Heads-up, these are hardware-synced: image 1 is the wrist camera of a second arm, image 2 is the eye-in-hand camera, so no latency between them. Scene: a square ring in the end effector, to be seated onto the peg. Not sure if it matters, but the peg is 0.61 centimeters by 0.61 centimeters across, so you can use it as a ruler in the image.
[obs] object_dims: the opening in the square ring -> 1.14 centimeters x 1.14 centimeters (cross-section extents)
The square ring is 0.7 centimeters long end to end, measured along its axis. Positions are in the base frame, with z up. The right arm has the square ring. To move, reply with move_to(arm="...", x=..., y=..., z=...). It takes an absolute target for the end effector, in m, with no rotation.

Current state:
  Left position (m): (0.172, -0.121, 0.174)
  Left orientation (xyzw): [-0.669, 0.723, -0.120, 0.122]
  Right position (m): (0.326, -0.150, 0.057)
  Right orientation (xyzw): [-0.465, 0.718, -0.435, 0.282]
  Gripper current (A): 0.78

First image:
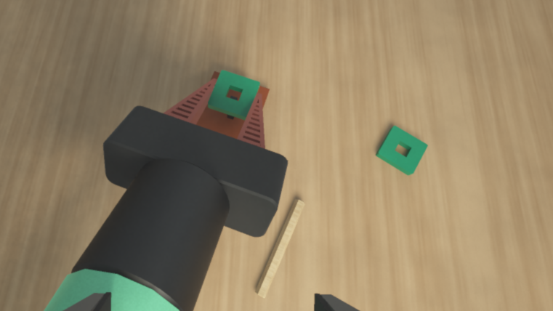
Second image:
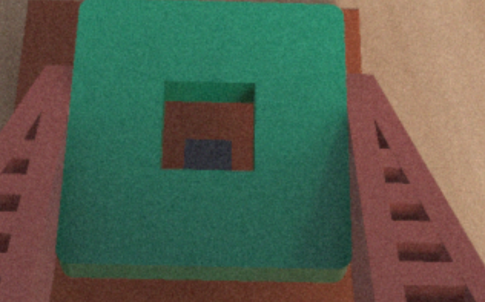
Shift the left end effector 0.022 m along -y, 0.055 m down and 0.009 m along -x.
move_to(arm="left", x=0.163, y=-0.143, z=0.119)
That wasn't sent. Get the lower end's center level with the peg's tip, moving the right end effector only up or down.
move_to(arm="right", x=0.326, y=-0.150, z=0.054)
